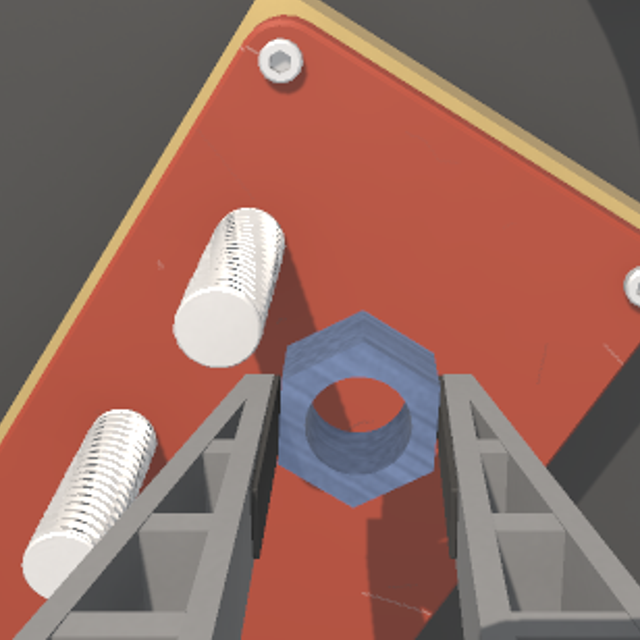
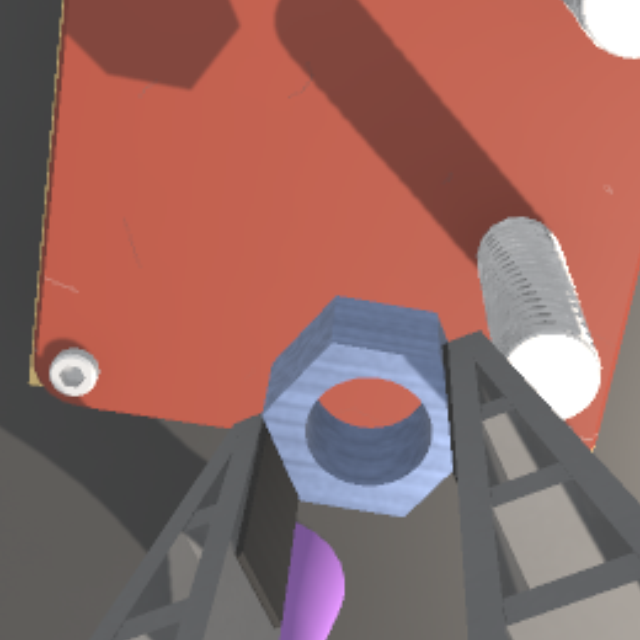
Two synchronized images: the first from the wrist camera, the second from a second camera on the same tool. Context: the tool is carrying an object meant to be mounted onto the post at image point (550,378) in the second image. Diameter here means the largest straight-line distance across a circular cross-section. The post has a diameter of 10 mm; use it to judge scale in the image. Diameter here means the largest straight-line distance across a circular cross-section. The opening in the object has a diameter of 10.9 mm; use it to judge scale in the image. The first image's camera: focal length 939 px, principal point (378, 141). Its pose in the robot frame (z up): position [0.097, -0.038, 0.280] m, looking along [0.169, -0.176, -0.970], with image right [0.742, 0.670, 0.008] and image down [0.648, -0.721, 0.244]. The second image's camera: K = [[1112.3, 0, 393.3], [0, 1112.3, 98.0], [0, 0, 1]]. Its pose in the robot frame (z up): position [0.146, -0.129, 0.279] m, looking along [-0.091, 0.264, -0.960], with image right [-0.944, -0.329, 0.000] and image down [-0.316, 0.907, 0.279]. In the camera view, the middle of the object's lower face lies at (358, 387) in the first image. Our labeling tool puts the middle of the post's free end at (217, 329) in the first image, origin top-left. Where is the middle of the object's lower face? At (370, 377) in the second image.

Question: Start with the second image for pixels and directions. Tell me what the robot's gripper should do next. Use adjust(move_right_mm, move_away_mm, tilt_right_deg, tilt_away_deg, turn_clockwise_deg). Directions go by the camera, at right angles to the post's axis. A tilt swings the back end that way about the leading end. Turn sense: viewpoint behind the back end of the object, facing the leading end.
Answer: adjust(16.6, 2.2, 0, -2, 0)
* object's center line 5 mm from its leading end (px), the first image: (358, 409)
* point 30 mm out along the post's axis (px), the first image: (156, 497)
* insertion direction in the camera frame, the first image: [-0.01, -0.24, 0.97]
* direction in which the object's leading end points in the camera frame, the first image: [-0.02, -0.21, 0.98]
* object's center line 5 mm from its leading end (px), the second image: (369, 408)
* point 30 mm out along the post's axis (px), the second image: (610, 609)
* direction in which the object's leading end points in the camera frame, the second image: [0.00, -0.32, 0.95]
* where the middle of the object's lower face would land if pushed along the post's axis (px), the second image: (370, 375)
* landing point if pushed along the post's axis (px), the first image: (358, 385)
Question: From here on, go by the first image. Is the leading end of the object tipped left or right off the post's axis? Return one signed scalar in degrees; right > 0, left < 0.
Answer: -1
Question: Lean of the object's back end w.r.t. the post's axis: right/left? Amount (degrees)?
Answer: right, 1 degree
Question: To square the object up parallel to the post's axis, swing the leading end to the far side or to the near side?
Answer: near side
